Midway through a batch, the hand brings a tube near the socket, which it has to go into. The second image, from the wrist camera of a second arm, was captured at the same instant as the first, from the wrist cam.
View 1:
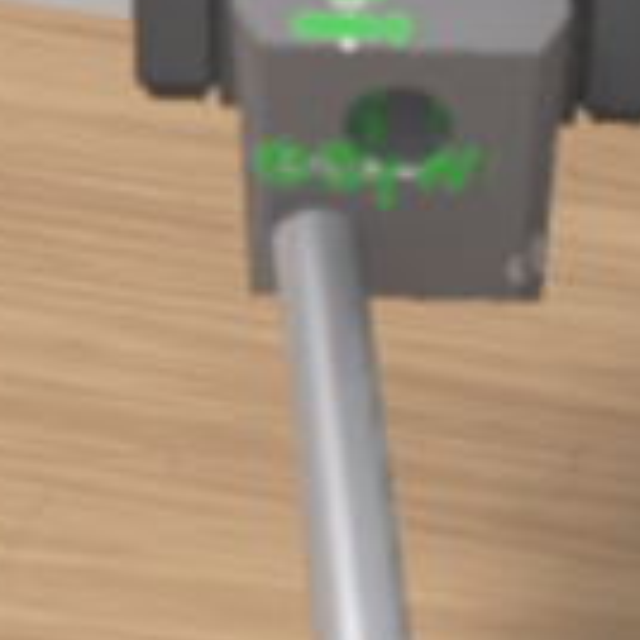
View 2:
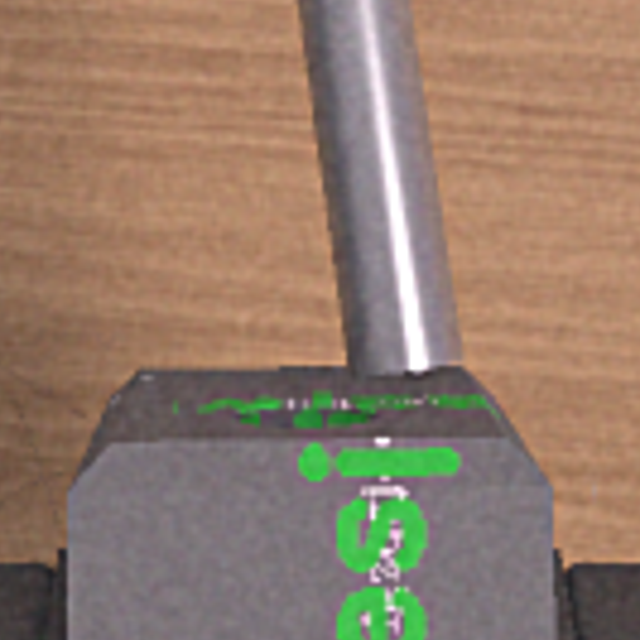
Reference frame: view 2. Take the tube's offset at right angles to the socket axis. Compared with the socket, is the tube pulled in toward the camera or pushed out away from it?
Pushed out

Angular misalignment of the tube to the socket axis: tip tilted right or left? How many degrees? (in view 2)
Right, 7°

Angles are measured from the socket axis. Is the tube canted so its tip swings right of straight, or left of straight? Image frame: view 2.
Right

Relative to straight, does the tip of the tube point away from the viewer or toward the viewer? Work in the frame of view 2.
toward

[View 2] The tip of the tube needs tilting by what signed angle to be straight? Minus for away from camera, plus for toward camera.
-7°

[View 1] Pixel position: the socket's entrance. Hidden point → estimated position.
[398, 131]

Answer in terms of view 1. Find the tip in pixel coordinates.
[317, 239]

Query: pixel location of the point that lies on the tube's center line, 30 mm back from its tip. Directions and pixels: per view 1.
[352, 562]

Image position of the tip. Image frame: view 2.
[406, 369]

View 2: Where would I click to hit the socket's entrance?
[306, 414]

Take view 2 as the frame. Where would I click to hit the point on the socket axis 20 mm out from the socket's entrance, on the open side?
[302, 50]

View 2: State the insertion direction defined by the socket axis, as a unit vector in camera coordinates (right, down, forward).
[0.01, 1.00, -0.07]

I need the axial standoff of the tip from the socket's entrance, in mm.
0.8 mm

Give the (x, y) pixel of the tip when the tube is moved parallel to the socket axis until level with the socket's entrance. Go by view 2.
[407, 382]

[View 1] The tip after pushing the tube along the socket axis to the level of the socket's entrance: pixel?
[318, 232]

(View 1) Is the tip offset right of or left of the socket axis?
Left

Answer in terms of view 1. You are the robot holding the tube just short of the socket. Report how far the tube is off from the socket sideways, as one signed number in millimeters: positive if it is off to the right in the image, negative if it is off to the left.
-5.9 mm
